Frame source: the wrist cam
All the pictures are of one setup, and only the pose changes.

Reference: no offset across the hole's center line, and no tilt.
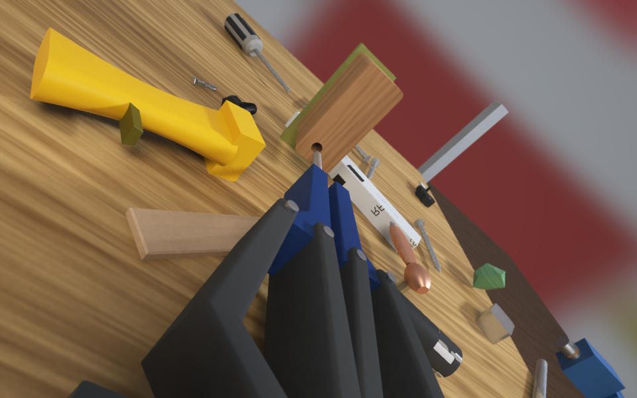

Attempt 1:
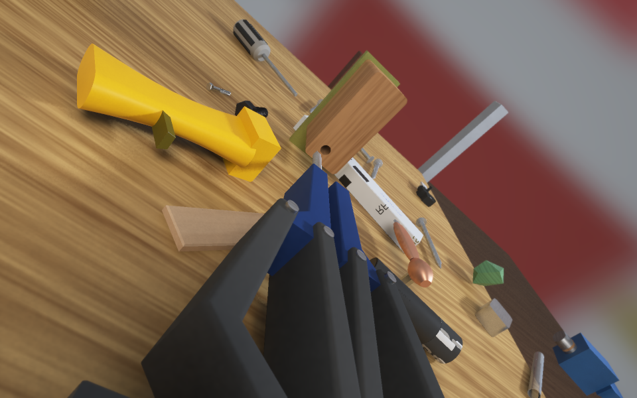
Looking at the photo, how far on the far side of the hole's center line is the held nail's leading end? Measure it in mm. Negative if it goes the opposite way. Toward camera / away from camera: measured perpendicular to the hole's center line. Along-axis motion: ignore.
-6.3
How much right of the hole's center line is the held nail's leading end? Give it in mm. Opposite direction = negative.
-5.5
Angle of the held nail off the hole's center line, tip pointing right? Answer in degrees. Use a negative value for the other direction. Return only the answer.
0
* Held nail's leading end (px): (316, 151)

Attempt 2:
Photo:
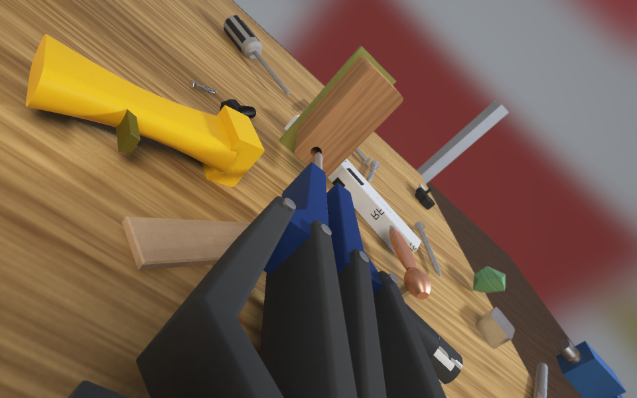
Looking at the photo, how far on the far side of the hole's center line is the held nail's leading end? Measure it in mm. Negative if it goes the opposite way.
-0.7
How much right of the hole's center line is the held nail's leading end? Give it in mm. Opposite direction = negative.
1.5
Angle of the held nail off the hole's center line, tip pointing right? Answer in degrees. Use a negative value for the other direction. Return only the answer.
2
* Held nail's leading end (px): (318, 152)

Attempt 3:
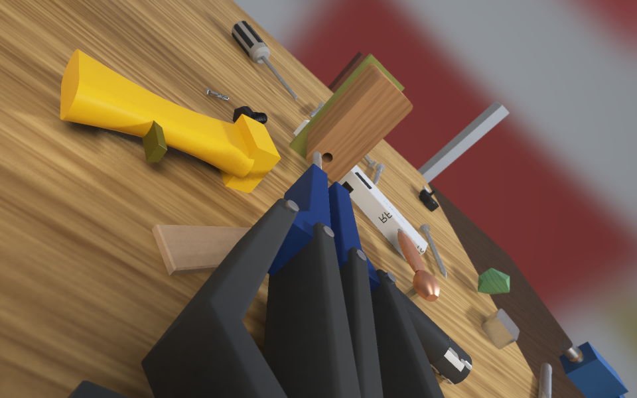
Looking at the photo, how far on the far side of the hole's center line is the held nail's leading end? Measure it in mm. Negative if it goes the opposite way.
-7.2
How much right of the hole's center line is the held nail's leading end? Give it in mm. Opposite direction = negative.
-6.2
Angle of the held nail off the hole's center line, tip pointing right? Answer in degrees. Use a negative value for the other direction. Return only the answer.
0
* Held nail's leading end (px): (316, 150)

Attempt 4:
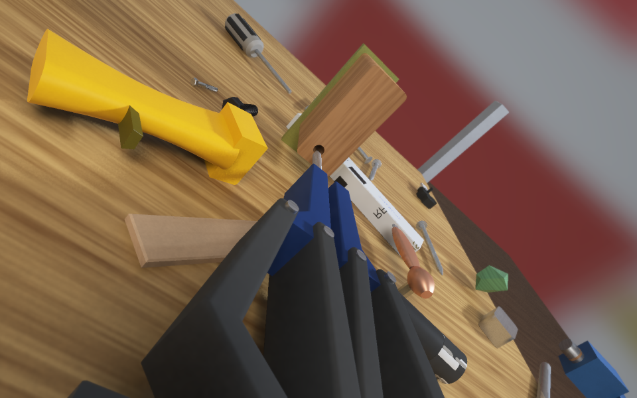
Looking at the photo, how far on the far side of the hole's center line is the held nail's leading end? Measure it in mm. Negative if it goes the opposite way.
-0.2
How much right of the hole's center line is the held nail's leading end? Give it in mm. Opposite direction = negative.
-1.2
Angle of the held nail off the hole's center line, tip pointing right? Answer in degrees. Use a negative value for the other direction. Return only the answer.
0
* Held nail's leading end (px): (316, 150)

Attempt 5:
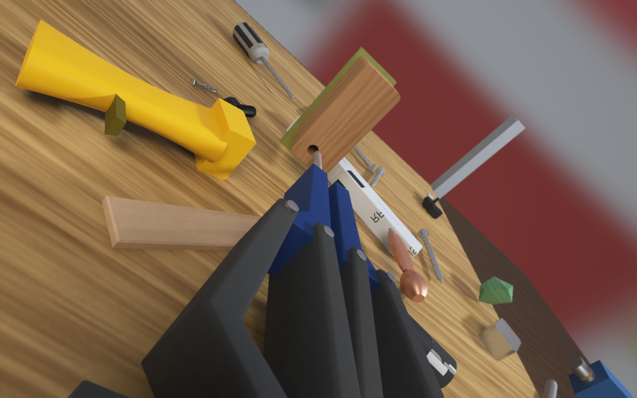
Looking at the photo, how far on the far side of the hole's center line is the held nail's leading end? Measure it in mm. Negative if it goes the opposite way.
-0.6
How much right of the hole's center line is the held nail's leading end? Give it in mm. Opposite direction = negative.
2.3
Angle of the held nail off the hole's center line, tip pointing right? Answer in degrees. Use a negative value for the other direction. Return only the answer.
-3
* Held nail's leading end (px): (316, 150)

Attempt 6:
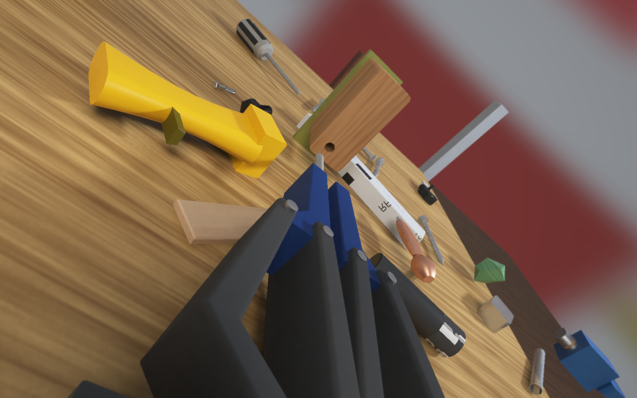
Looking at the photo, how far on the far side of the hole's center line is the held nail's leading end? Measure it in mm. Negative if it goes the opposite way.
-5.2
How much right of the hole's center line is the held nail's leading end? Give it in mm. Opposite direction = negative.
-6.7
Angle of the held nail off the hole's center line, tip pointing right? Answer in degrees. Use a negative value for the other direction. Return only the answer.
1
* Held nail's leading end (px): (319, 152)

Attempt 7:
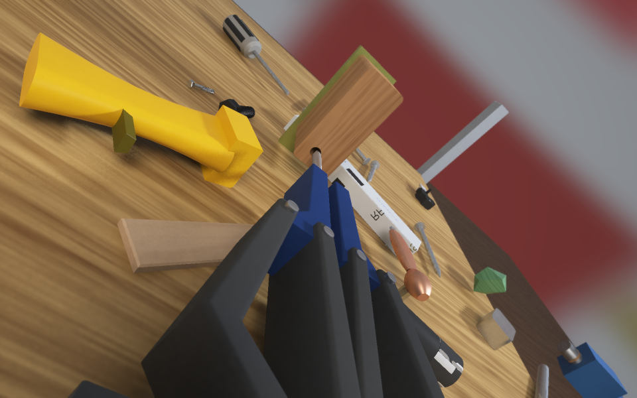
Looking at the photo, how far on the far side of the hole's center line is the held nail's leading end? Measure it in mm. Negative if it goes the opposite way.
-1.1
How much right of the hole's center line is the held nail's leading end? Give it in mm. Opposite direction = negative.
0.8
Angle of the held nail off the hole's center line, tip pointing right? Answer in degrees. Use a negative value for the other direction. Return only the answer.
0
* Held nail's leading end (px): (316, 150)
